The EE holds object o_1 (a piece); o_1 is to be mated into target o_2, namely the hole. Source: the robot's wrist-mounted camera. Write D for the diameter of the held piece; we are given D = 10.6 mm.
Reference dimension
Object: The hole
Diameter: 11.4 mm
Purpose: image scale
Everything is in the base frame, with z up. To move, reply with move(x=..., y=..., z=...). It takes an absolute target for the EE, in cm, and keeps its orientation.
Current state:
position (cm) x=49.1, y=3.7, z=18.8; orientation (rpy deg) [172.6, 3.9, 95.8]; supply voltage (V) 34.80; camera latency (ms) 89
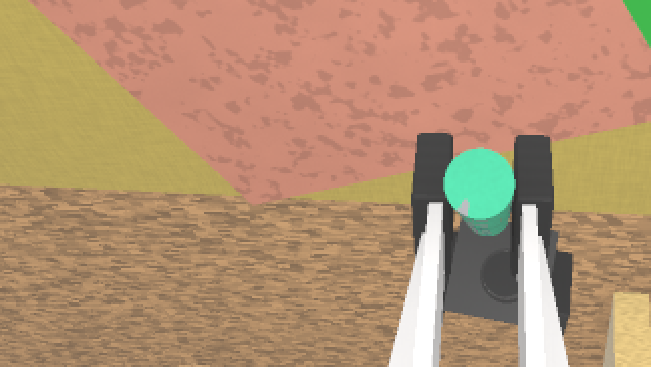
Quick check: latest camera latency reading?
89 ms
